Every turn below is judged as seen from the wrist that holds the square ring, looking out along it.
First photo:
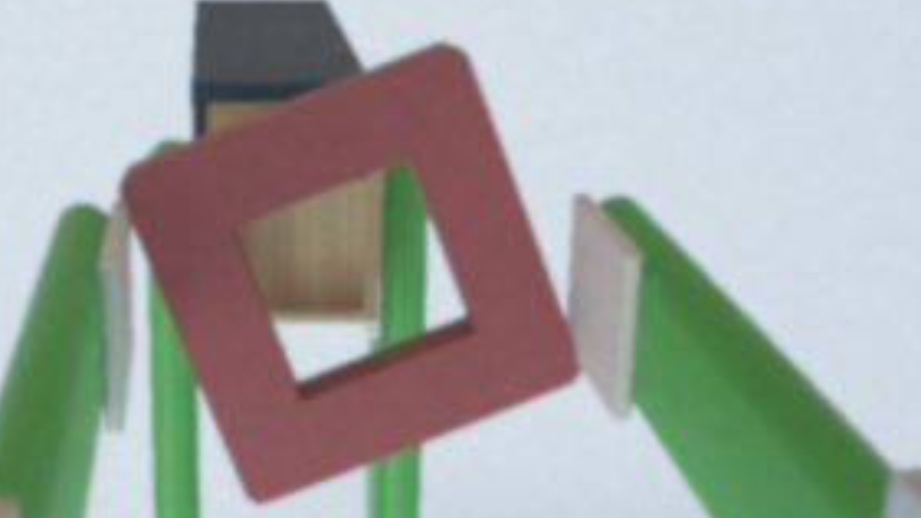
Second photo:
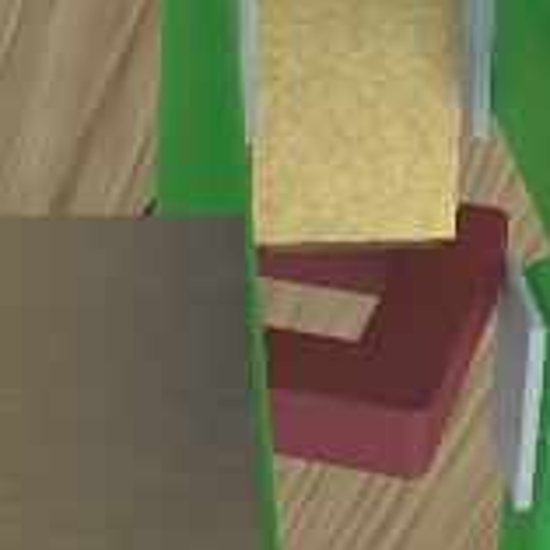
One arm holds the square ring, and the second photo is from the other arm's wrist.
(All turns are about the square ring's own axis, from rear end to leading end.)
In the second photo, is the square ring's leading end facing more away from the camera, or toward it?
toward
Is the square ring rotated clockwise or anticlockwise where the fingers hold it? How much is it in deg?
anticlockwise, 21 deg
